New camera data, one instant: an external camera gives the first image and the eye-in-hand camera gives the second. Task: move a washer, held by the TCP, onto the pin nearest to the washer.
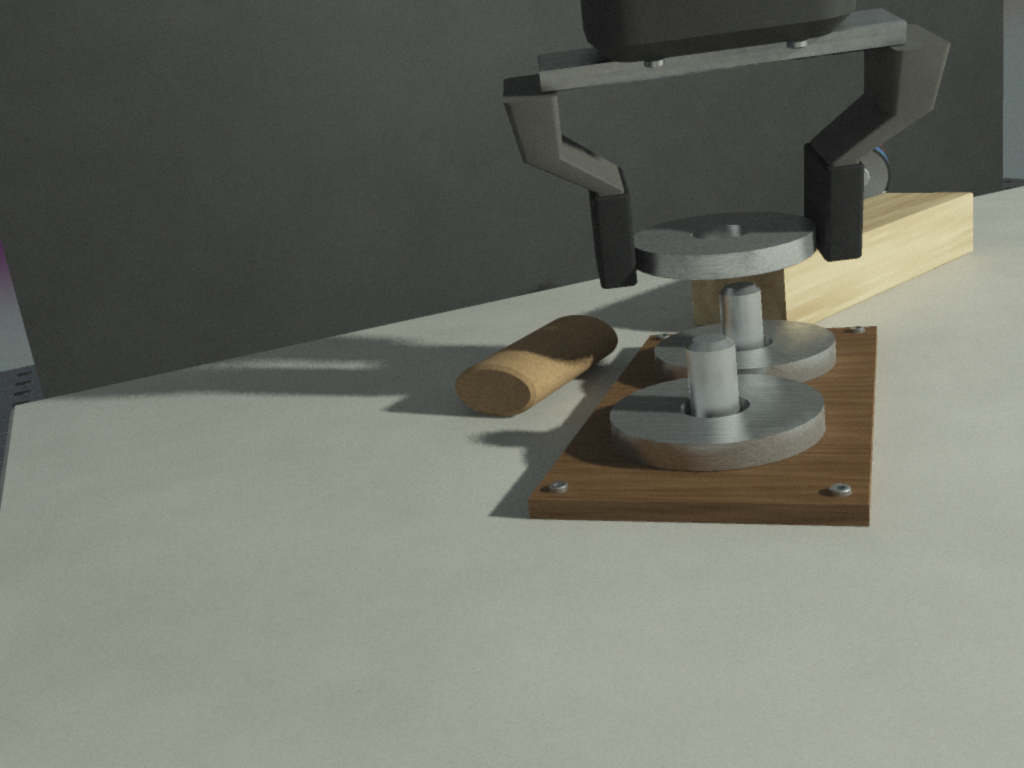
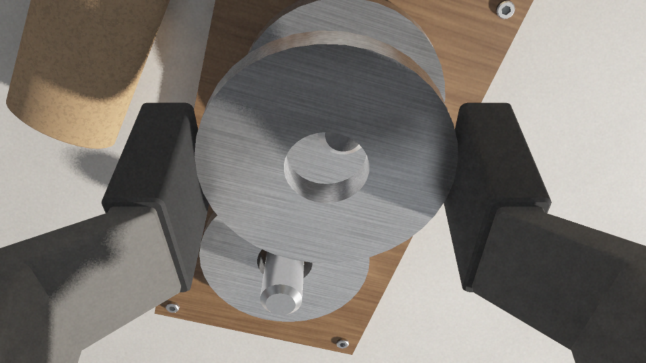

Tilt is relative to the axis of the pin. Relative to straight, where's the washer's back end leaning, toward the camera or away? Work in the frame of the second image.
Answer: It's leaning away from the camera.

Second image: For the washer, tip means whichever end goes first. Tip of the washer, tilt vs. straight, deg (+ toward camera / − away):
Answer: 3°

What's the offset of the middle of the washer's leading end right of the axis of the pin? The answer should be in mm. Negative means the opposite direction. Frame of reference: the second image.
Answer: -3.7

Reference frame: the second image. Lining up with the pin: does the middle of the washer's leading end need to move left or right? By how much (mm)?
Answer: 3.7 mm right

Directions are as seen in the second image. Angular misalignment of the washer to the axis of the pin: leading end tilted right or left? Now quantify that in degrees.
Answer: 0 deg

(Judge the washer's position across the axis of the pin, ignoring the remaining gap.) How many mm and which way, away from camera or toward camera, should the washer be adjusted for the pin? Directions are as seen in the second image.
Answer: 1.2 mm away from the camera.

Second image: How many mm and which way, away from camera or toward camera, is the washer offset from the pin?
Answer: 1.2 mm toward the camera.
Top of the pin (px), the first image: (739, 285)
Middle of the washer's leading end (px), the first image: (722, 255)
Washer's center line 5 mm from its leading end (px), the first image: (721, 237)
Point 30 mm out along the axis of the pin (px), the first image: (731, 177)
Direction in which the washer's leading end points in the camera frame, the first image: [0.13, 0.93, 0.34]
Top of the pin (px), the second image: (343, 135)
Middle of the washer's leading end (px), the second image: (326, 150)
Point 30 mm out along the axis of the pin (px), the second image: (348, 217)
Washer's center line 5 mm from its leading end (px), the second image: (326, 164)
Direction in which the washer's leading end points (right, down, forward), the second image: [0.00, -0.58, 0.81]
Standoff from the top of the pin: 8.8 mm
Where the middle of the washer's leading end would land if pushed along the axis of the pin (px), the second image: (326, 130)
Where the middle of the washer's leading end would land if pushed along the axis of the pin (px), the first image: (725, 286)

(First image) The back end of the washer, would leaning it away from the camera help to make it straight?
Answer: Yes

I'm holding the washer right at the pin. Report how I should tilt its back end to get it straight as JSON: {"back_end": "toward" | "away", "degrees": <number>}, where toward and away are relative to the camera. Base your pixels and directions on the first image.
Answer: {"back_end": "away", "degrees": 3}
